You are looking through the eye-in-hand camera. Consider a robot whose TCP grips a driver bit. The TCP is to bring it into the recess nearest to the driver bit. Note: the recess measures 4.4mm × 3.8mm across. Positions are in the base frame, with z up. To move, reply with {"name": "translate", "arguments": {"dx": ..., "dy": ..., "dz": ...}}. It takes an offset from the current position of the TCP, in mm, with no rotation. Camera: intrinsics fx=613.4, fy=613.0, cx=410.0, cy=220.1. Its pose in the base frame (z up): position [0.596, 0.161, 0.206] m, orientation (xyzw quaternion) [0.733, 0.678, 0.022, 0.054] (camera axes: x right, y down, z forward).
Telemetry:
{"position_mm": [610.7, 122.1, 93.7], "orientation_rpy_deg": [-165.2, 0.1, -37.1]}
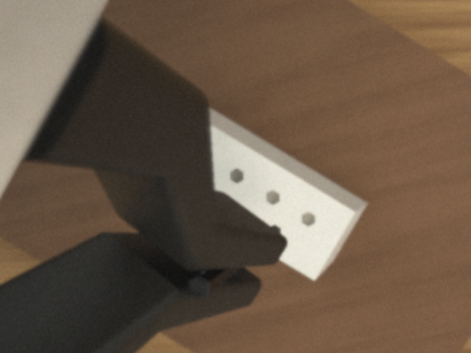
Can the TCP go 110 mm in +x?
{"name": "translate", "arguments": {"dx": 110.0, "dy": 0.0, "dz": 0.0}}
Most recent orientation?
[-165.2, 0.1, -37.1]
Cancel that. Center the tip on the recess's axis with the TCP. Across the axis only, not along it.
{"name": "translate", "arguments": {"dx": 0.4, "dy": 1.5, "dz": 0.0}}
